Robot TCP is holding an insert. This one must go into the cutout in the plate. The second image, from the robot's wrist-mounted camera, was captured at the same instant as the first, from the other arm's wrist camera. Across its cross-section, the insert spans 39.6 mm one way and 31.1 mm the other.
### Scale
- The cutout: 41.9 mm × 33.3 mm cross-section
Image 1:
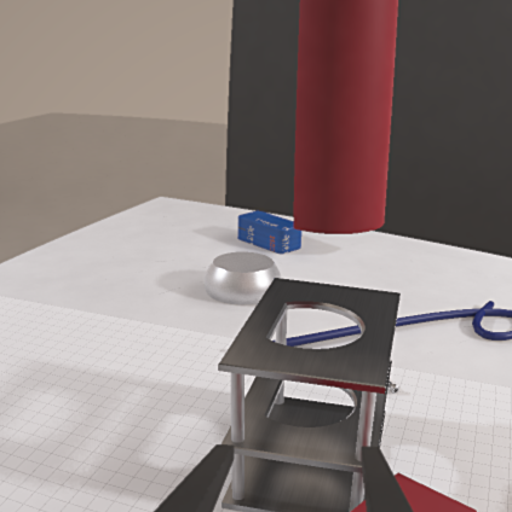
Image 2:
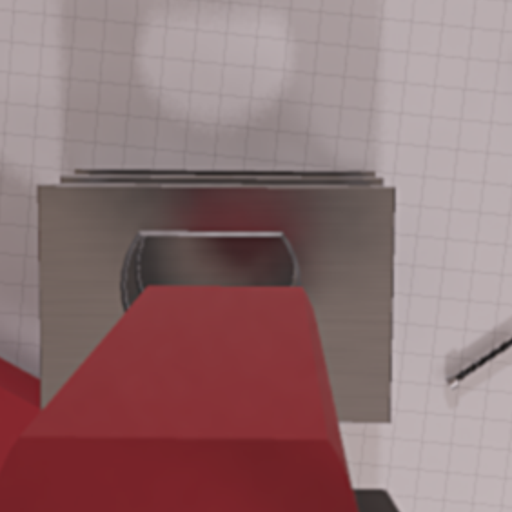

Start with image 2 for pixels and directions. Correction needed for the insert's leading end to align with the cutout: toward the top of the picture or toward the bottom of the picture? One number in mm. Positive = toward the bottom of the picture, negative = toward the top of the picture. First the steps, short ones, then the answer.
Tip at x=224, y=339, cutout at x=210, y=287
Gap along the axis ≈ 42.1 mm
Pushed straight in, it lands at x=230, y=308
Its miss has a component of 20.9 px toward the bottom of the picture
Scale that way ≈ 4.09 px/mm
Offset = 20.9 / 4.09 = 5.1 mm
Answer: -5.1

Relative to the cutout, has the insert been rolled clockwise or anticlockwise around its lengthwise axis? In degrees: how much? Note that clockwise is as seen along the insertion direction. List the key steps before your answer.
Across its tip, its midline runs from x=131, y=338 to x=318, y=340
Matched to the cutout, that would run from x=131, y=338 to x=318, y=340
So it's rolled about 0°
Answer: 0°

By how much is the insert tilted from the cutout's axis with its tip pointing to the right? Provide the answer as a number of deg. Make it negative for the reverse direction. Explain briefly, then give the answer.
Tip at x=224, y=339
50 mm back along its center line: x=214, y=382
If it were straight, that would be at x=215, y=390
The difference has a component of 1.6 px to the left
At about 5.72 px/mm, that's 1.6 / 5.72 = 0.3 mm
Its back end leans asin(0.3 / 50) = 0° that way
Answer: 0

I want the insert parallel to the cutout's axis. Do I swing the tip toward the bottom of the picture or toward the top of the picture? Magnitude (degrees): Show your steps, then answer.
Tip at x=224, y=339
50 mm back along its center line: x=214, y=382
If it were straight, that would be at x=215, y=390
The difference has a component of 8.6 px toward the top of the picture
At about 5.6 px/mm, that's 8.6 / 5.6 = 1.5 mm
Its back end leans asin(1.5 / 50) = 2° that way, so its tip points toward the bottom of the picture
Answer: Up, 2°

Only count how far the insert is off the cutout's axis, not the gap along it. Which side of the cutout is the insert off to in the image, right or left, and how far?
Right, 4.8 mm
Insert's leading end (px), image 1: x=331, y=218
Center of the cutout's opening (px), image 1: x=309, y=323
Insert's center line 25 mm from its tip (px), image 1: x=334, y=153
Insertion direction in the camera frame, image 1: [-0.08, 0.89, 0.45]
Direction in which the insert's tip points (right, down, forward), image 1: [-0.04, 0.89, 0.46]
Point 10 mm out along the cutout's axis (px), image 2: x=208, y=293
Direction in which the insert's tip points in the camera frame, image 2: [0.00, -0.11, 0.99]
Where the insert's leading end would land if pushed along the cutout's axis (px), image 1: x=324, y=319
